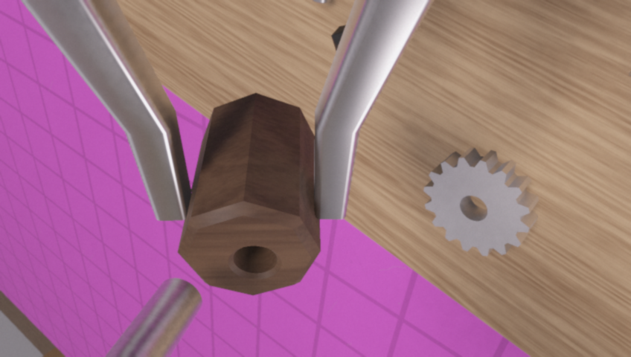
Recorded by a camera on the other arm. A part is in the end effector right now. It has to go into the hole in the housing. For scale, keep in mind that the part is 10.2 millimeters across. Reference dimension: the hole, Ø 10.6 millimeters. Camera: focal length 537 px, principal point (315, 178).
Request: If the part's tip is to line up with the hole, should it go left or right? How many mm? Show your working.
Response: Leading end at (182, 295), hole at (254, 263)
Gap along the axis ≈ 10.7 mm
Pushed straight in, it lands at (189, 257)
Its miss has a component of 65.7 px left
Scale that way ≈ 4.25 px/mm
Offset = 65.7 / 4.25 = 15.5 mm
So: right, 15.5 mm

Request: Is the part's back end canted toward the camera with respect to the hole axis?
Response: yes

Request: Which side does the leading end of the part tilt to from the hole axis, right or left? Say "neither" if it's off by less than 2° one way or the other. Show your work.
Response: Leading end at (182, 295)
10 mm back along its center line: (160, 325)
If it were straight, that would be at (174, 335)
The difference has a component of 14.7 px left
At about 4.96 px/mm, that's 14.7 / 4.96 = 3.0 mm
Its back end leans asin(3.0 / 10) = 17° that way, so its leading end points right
So: right

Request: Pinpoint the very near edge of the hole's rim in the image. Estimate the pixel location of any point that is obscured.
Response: (257, 249)

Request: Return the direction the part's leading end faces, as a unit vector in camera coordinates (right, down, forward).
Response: [0.23, -0.45, 0.86]
